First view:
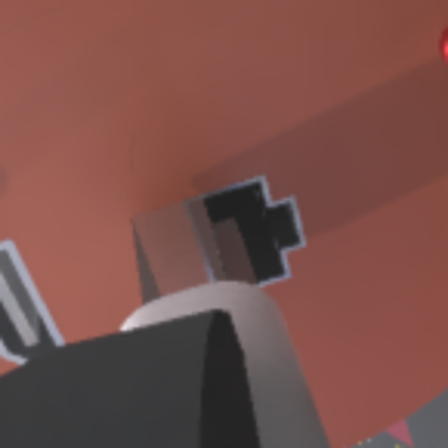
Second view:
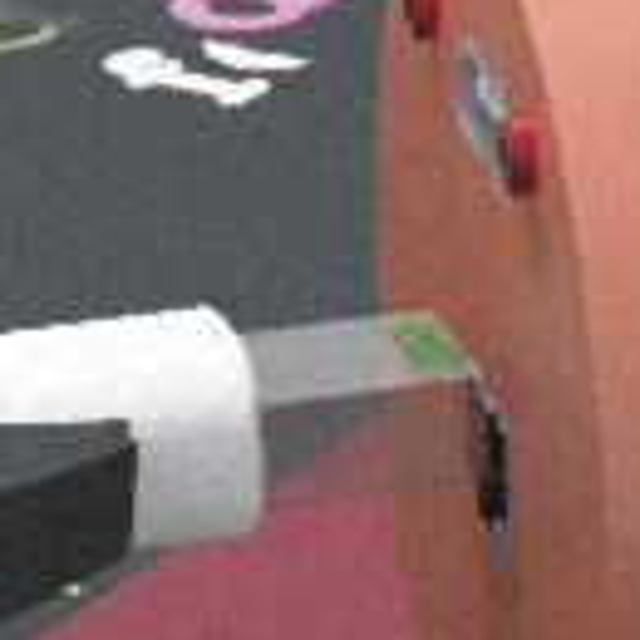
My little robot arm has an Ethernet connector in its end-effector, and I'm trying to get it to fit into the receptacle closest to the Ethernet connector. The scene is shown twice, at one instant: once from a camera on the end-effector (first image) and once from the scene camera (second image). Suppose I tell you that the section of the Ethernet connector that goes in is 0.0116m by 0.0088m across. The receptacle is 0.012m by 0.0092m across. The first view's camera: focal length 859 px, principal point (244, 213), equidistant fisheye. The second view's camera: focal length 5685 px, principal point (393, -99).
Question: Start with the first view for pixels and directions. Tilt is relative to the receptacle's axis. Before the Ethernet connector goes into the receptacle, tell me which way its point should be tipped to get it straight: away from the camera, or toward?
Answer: Toward
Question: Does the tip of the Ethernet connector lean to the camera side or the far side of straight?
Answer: It leans to the far side, by 6°.
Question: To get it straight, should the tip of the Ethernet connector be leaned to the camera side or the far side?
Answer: Lean it 6° to the camera side.
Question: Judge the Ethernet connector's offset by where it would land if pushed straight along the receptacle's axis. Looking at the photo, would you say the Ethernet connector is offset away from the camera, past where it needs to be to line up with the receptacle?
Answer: No
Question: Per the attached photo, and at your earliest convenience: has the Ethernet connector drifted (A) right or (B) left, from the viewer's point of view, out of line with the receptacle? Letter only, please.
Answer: B
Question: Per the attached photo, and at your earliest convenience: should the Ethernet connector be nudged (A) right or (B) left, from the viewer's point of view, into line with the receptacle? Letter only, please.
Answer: A
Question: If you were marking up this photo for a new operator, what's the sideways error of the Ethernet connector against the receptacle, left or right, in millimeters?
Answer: Left, 5.4 mm
